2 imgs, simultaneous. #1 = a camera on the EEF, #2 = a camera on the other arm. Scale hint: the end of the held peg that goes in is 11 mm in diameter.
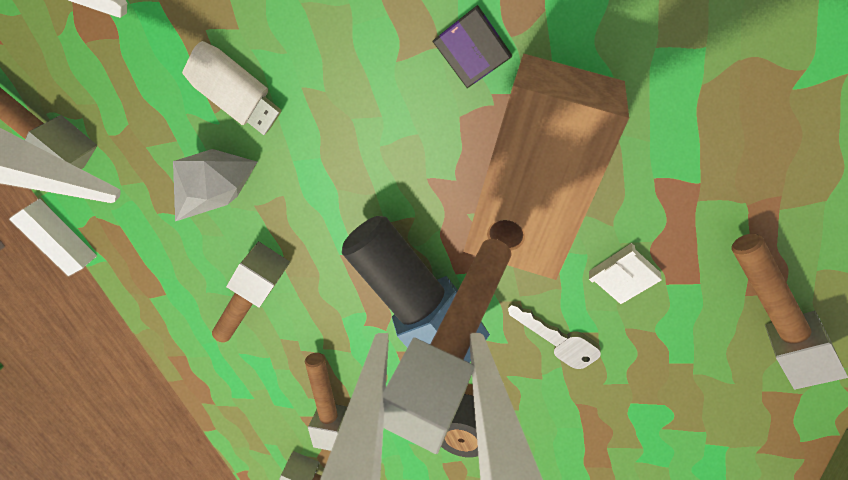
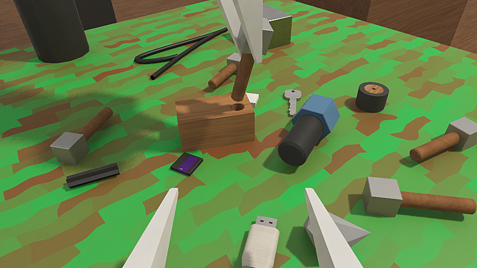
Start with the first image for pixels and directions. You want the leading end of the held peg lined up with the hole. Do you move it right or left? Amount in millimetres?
right, 2.0 mm
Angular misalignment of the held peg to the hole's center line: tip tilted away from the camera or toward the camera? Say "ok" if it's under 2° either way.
toward
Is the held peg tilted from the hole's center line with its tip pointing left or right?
right
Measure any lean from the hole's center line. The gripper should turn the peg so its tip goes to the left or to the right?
So the tip goes to the left.
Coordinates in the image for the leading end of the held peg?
[497, 248]
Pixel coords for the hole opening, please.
[506, 235]
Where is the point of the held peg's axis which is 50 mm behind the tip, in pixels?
[440, 364]
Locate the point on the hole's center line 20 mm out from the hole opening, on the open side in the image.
[498, 268]
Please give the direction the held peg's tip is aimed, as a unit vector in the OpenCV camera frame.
[0.42, -0.68, 0.61]
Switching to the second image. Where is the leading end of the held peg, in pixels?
[236, 98]
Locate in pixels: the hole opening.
[237, 106]
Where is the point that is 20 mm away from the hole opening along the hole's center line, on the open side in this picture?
[236, 87]
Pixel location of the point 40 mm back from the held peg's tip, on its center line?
[247, 59]
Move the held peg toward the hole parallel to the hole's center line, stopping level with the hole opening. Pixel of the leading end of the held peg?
[237, 107]
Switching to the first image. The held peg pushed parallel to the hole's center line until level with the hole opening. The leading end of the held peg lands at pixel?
[501, 232]
